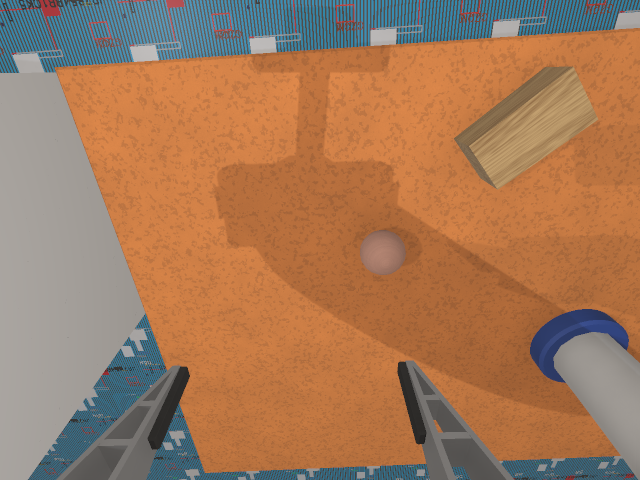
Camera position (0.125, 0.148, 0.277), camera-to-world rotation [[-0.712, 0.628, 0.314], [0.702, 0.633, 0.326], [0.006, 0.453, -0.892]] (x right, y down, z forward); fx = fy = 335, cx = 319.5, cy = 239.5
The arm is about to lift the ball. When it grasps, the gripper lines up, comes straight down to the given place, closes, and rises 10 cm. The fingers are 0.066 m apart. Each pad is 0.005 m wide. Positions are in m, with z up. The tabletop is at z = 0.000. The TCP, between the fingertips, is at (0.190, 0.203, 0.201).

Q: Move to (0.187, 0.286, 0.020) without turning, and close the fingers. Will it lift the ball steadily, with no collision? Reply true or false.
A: true

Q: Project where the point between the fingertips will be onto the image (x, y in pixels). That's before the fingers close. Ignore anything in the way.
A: (378, 250)

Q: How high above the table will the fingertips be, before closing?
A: 0.020 m

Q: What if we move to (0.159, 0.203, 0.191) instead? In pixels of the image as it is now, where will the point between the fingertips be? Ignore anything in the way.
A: (363, 292)

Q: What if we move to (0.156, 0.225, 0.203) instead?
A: (425, 354)
